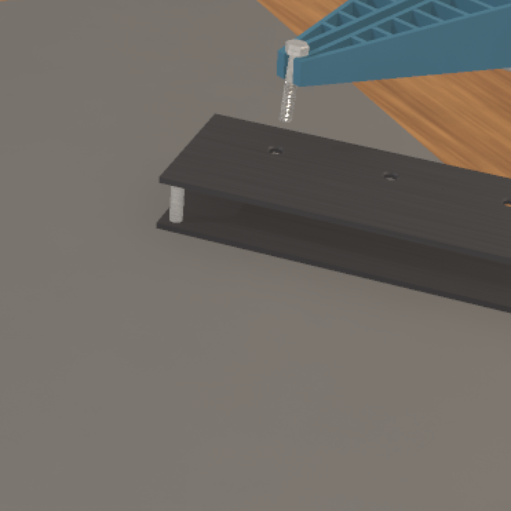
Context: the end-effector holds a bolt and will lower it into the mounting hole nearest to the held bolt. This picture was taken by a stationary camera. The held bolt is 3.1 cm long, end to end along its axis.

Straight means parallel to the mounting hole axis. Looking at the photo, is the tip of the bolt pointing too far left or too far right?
It's pointing too far left.

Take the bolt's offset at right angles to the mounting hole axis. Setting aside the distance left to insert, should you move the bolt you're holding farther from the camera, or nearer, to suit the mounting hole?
Nearer

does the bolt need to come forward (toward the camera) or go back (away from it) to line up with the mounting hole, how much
forward, 2.3 mm

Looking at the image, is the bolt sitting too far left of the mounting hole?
No

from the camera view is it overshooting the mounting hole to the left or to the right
to the right
